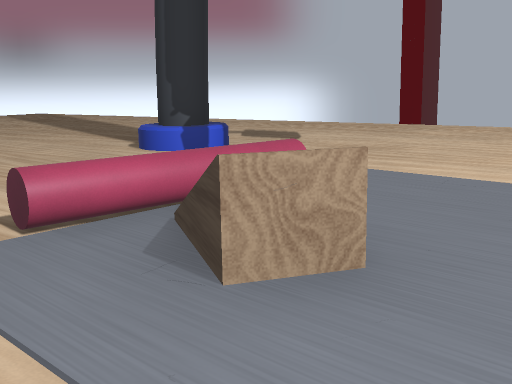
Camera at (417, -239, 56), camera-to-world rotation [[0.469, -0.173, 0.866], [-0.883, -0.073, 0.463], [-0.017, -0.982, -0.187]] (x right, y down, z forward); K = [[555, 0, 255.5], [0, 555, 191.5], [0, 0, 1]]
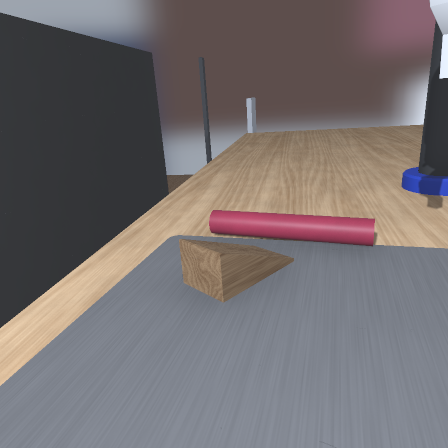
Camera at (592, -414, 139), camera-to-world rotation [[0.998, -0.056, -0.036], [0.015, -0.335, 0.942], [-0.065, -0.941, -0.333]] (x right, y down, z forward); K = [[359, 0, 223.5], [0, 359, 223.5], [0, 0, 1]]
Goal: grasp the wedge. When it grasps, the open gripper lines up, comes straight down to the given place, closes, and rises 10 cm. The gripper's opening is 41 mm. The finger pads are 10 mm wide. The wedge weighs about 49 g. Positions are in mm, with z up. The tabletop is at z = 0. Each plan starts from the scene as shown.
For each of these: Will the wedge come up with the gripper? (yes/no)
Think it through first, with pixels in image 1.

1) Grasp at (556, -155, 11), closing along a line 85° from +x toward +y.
Open fingertips: (176, 230) and (287, 248)
Their height above the table: 11 mm
Way in: clear.
The fingers overlap it by 27 mm from their tips.
They meet a corner or a slope.
That's too steep for friction to hold.
Answer: no

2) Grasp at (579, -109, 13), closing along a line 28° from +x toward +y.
Open fingertips: (162, 195) and (143, 219)
Their height above the table: 13 mm
Way in: clear.
Between the pads: nothing. They close 6 mm to the side of it.
Answer: no
